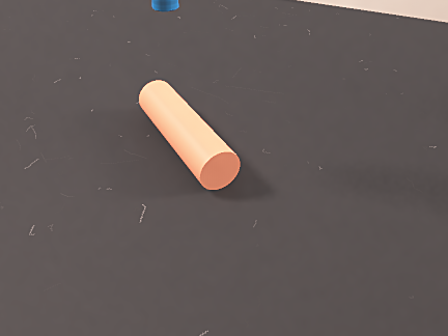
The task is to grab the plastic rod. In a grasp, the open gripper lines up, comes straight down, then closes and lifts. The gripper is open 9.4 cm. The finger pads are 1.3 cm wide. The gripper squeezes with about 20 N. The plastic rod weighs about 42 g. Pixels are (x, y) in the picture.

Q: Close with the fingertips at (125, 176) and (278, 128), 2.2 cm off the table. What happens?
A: It slips out of the fingers as they lift.
